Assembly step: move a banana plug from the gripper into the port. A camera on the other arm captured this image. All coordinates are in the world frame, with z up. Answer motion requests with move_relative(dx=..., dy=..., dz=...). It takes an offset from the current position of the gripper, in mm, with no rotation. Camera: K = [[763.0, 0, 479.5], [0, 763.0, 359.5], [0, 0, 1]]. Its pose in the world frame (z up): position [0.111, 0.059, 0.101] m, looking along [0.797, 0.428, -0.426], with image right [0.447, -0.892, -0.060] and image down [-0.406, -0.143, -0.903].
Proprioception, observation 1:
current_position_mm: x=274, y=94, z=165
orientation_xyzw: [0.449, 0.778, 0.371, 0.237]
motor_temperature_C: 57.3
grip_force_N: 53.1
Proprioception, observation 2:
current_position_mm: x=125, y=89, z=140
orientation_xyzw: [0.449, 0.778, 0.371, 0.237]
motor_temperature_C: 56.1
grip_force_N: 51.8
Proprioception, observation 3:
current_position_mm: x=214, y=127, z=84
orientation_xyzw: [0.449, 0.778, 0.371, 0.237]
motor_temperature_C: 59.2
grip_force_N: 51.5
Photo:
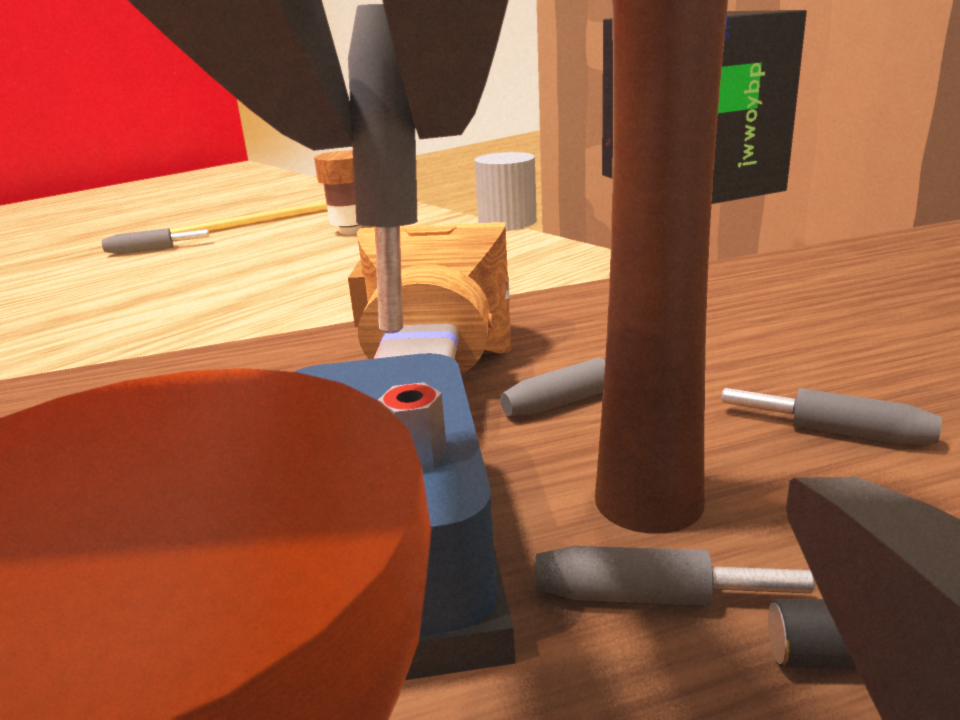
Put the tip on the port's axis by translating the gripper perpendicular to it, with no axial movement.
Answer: move_relative(dx=-1, dy=-3, dz=0)

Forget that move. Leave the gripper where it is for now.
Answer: move_relative(dx=0, dy=0, dz=0)

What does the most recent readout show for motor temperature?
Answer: 59.2 C
